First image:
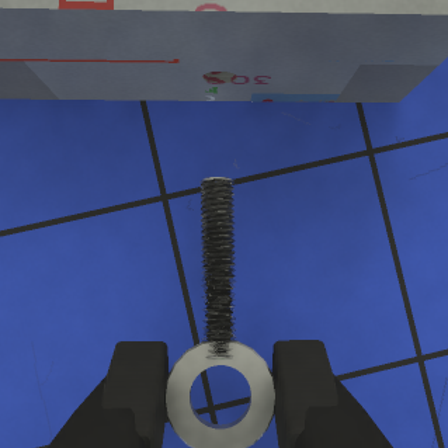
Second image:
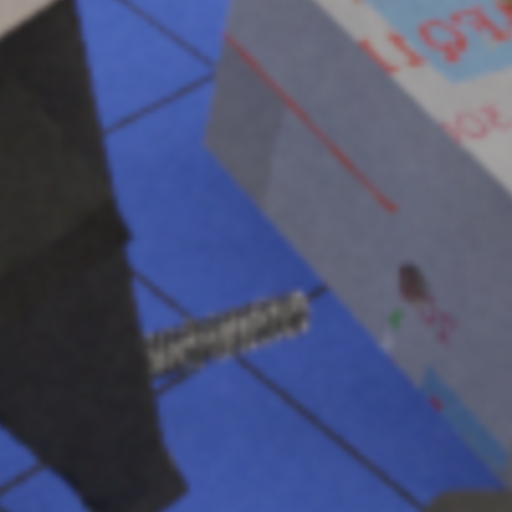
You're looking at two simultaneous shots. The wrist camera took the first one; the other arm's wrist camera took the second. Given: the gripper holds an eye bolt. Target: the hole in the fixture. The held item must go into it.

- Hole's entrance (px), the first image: (220, 77)
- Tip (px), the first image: (217, 180)
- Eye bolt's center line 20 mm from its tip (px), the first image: (218, 297)
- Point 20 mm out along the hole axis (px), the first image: (219, 189)
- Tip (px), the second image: (297, 311)
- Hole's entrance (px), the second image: (413, 285)
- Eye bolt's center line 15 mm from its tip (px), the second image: (201, 341)
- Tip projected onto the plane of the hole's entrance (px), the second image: (414, 270)
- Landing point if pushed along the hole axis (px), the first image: (217, 73)
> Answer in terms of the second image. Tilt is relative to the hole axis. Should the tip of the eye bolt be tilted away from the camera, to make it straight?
No
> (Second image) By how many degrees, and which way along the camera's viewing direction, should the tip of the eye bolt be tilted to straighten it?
4° toward the camera
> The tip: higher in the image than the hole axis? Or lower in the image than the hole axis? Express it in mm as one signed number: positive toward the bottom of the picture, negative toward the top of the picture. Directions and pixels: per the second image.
-1.7
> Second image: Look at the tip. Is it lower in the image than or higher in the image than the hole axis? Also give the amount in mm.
1.7 mm higher
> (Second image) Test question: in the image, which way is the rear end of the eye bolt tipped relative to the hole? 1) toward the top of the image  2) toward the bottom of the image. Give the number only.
1
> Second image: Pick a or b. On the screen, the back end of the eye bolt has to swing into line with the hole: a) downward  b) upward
a
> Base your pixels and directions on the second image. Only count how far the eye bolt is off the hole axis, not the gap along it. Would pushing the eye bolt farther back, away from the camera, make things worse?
No
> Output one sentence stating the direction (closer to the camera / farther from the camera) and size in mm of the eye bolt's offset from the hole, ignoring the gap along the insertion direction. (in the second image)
The eye bolt is 1.5 mm closer to the camera.
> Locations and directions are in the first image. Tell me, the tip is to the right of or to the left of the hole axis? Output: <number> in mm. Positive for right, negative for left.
-0.5
